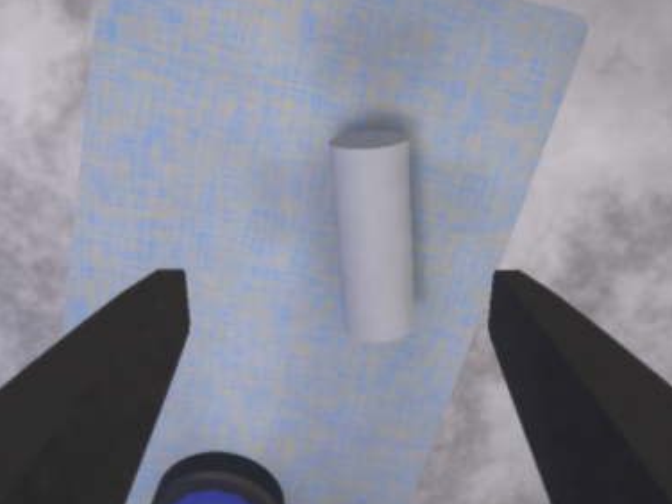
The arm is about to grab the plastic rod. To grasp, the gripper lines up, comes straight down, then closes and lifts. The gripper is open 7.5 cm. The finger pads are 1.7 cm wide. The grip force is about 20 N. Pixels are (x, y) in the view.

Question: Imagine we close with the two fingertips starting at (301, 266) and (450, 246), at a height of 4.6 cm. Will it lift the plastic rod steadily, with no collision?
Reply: No
